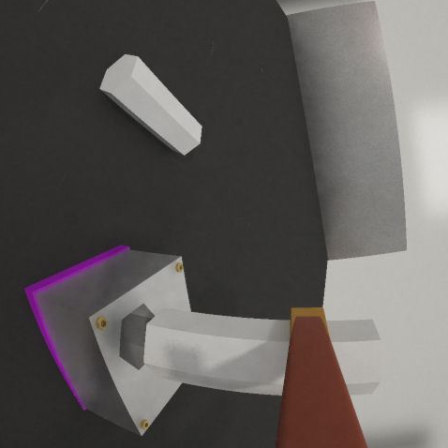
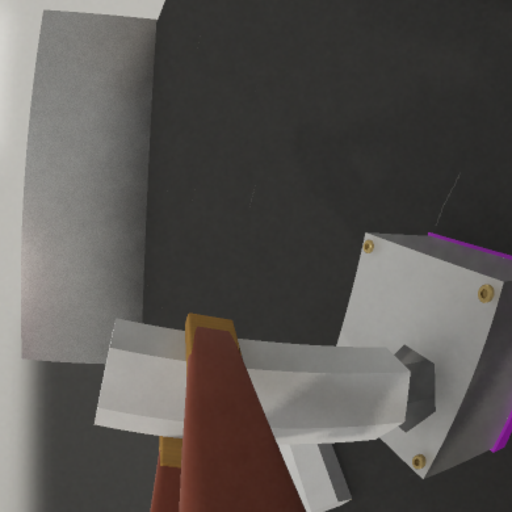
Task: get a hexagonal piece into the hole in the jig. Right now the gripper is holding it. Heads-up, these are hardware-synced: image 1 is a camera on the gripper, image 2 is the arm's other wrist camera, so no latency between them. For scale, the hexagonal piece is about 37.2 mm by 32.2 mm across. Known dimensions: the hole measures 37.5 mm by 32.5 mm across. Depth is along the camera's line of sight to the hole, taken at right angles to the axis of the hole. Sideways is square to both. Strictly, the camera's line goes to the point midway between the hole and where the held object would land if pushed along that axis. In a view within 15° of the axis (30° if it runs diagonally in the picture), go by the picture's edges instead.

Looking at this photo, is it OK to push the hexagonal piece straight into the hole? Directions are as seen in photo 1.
Not yet. Tilt the hexagonal piece's tail end 2.9 deg down in the image and 7.3 deg toward the camera, pivoting on its leading end. Turn it 3.8 deg counterclockwise, as seen from its tail end. Then push it straight in.
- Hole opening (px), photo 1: x=140, y=337
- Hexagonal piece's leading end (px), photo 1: x=160, y=342
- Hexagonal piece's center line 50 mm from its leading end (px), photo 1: x=259, y=356
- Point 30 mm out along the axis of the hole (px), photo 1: x=189, y=350
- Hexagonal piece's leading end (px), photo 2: x=381, y=393
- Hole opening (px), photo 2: x=405, y=388
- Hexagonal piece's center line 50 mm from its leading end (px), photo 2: x=259, y=393
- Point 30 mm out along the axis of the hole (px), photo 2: x=345, y=400
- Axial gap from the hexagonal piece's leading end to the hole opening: 12.8 mm
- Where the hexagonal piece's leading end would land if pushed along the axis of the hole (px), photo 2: x=405, y=388
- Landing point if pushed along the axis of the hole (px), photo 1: x=140, y=337
